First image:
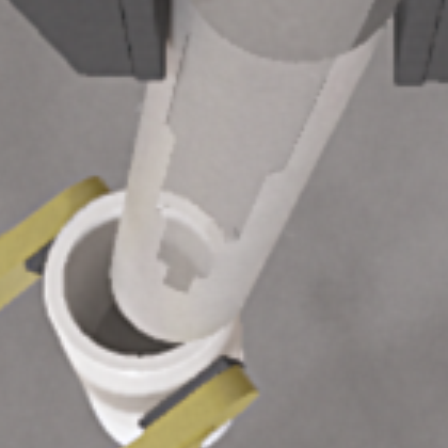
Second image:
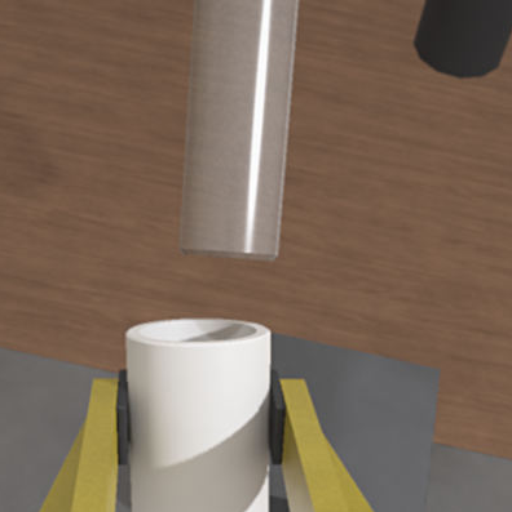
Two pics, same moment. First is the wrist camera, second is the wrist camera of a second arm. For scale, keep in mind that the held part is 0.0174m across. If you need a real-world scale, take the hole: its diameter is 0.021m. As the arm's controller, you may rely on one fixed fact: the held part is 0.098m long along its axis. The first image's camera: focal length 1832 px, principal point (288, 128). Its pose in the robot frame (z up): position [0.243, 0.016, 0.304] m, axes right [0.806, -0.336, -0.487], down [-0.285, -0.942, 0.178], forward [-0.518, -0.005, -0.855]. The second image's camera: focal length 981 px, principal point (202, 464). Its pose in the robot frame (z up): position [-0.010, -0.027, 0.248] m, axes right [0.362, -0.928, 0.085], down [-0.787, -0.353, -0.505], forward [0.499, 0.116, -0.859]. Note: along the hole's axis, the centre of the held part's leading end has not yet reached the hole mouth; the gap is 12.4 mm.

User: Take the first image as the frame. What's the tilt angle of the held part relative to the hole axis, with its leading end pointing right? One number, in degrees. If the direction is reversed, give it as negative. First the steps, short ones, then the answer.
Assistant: Leading end at (180, 275)
50 mm back along its center line: (223, 152)
If it were straight, that would be at (157, 149)
The difference has a component of 65.5 px right
At about 10.03 px/mm, that's 65.5 / 10.03 = 6.5 mm
Its back end leans asin(6.5 / 50) = 7° that way, so its leading end points left
So: -7

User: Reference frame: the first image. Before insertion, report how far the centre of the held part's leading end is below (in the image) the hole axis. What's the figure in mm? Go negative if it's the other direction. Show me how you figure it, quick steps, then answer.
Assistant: Leading end at (180, 275), hole at (141, 279)
Gap along the axis ≈ 12.4 mm
Pushed straight in, it lands at (184, 299)
Its miss has a component of 19.6 px down in the image
Scale that way ≈ 7.37 px/mm
Offset = 19.6 / 7.37 = 2.7 mm
So: 2.7
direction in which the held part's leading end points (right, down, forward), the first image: [-0.14, 0.32, 0.94]
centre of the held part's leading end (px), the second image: (228, 257)
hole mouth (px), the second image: (198, 330)
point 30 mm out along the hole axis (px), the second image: (196, 154)
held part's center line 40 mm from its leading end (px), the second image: (245, 16)
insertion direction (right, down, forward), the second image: [0.01, 0.95, 0.31]
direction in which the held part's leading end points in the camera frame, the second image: [-0.07, 0.98, 0.21]
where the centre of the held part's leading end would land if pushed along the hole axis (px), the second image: (228, 327)

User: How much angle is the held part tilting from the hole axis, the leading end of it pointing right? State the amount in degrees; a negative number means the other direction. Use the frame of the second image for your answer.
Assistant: -4

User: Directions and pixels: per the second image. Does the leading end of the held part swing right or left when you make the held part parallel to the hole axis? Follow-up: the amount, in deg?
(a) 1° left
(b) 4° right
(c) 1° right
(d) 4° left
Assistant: b
